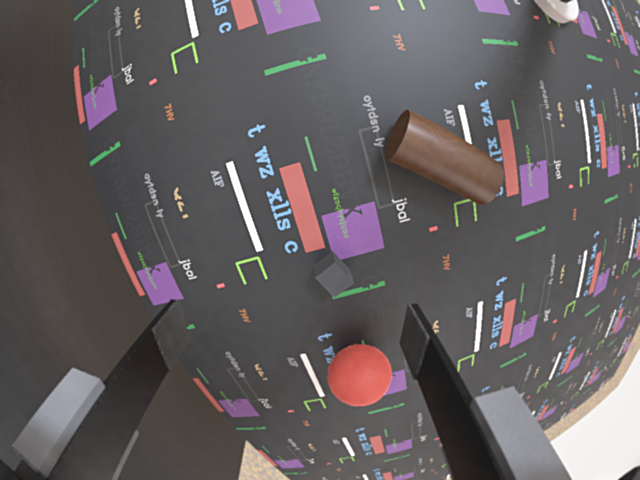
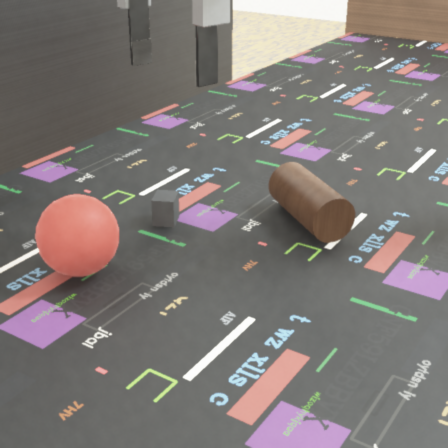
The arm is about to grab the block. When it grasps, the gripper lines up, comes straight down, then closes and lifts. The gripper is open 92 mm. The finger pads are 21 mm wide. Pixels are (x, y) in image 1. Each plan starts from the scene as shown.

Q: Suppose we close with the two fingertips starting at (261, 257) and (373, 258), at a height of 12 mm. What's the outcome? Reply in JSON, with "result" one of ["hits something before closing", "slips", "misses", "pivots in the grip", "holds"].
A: {"result": "slips"}

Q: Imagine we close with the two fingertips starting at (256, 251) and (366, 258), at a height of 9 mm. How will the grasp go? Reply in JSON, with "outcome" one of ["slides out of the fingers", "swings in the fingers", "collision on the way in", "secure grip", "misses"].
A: {"outcome": "slides out of the fingers"}

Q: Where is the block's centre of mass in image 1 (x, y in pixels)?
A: (333, 273)

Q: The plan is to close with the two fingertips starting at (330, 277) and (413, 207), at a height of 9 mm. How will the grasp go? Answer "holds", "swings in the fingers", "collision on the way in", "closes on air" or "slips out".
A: collision on the way in

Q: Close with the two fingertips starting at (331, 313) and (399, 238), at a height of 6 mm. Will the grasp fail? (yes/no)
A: yes

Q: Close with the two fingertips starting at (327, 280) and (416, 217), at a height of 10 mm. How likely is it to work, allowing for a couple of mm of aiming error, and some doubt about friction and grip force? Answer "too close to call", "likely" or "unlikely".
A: too close to call
